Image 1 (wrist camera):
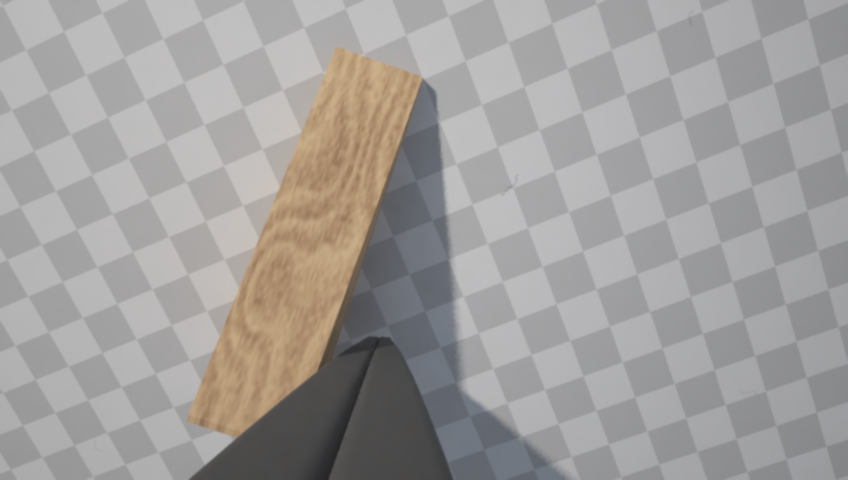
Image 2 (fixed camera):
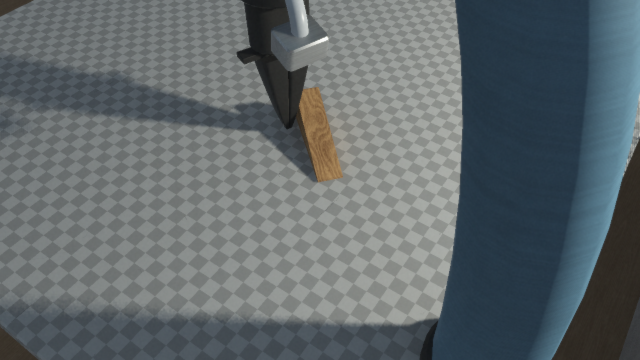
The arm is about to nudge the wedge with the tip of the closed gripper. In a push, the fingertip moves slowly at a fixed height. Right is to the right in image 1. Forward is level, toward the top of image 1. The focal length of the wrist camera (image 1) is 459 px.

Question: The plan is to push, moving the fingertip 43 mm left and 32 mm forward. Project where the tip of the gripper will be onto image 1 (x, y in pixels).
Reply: (235, 243)

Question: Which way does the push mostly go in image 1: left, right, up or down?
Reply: left

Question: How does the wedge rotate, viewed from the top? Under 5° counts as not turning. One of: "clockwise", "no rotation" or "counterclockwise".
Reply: clockwise

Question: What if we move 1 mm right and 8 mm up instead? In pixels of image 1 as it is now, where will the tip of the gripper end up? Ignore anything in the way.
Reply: (378, 355)

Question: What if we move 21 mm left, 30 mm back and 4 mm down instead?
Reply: (319, 423)

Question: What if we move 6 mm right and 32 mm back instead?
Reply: (400, 438)
